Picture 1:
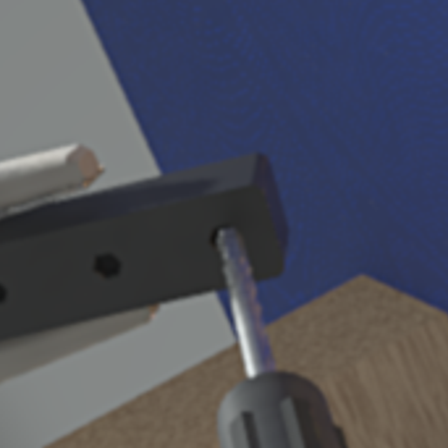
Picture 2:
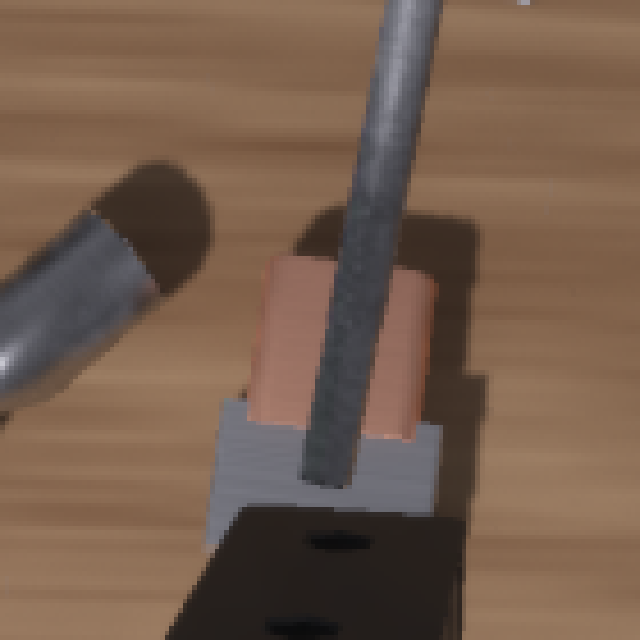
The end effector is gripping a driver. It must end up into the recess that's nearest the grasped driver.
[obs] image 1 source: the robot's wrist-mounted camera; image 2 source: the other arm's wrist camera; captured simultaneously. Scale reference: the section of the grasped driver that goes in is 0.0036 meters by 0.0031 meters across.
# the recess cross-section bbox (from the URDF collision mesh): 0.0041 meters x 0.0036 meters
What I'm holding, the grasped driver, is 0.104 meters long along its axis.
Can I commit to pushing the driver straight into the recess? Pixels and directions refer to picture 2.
No. Tilt the driver's back end 8.5 degrees to the left and 7.7 degrees nearer to the camera, pivoting on its tip. Roll it 7.0 degrees anticlockwise, as seen from its back end. Shift the driver 1 mm to the right and 2 mm nearer to the camera. Then push it straight in.
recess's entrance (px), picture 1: (223, 239)
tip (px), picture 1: (229, 237)
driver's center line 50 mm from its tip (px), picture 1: (274, 422)
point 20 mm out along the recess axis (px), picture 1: (212, 290)
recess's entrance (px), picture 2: (337, 541)
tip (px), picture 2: (324, 483)
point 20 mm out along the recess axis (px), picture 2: (349, 221)
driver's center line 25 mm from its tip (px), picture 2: (399, 86)
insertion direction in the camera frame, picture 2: [-0.03, 0.97, 0.24]
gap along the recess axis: 3 mm
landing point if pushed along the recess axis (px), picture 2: (322, 533)
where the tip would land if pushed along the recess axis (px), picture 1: (230, 230)
